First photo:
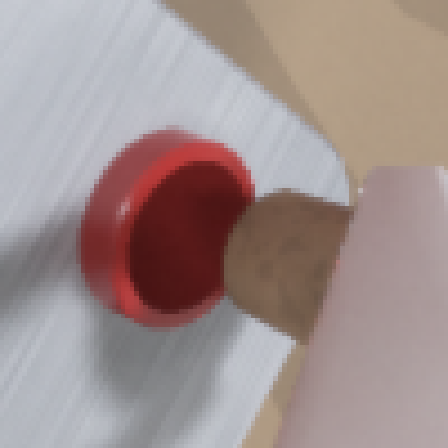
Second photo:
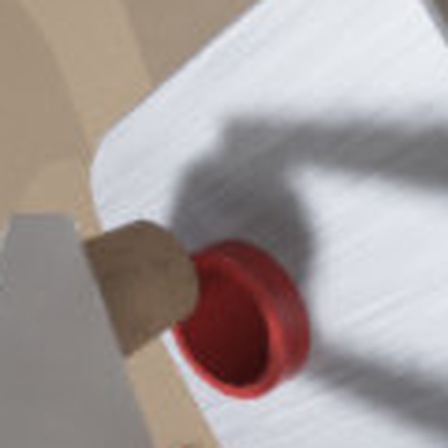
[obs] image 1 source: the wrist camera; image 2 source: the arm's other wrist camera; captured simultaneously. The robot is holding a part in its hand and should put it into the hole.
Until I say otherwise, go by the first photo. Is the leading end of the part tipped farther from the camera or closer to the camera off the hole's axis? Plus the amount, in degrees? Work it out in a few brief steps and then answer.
Leading end at (273, 252)
10 mm back along its center line: (341, 281)
If it were straight, that would be at (343, 282)
The difference has a component of 2.3 px closer to the camera
At about 5.95 px/mm, that's 2.3 / 5.95 = 0.4 mm
Its back end leans asin(0.4 / 10) = 2° that way, so its leading end points farther from the camera
Answer: farther, 2 degrees

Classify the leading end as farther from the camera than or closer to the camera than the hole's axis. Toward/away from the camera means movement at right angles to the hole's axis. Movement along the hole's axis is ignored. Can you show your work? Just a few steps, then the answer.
The first photo: leading end at (273, 252), hole at (189, 237)
The second photo: leading end at (155, 271), hole at (221, 327)
Let g be the gap along the axis, d the offset away from the first photo's camera, and s the offset downward in the first photo
s ≈ -2.0 mm
In the first photo it looks 8.6 mm out along the axis: 0.73 g + 0.68 d + 0.01 s = 8.6
In the second photo it looks -10.0 mm across the axis (down is positive): -0.99 d - 0.13 s = -10.0
Solving: g = 2.2 mm, d = 10.4 mm
Answer: farther

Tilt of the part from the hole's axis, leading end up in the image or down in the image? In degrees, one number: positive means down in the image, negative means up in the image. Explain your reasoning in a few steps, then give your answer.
Leading end at (273, 252)
10 mm back along its center line: (341, 281)
If it were straight, that would be at (343, 282)
The difference has a component of 0.5 px up in the image
At about 9.89 px/mm, that's 0.5 / 9.89 = 0.1 mm
Its back end leans asin(0.1 / 10) = 1° that way, so its leading end points down in the image
Answer: 1
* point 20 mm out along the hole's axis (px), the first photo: (335, 301)
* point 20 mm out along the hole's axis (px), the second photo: (104, 389)
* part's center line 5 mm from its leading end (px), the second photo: (128, 286)
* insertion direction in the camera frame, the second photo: [0.74, -0.33, 0.58]
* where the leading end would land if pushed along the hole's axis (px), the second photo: (168, 265)
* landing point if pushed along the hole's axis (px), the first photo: (258, 246)
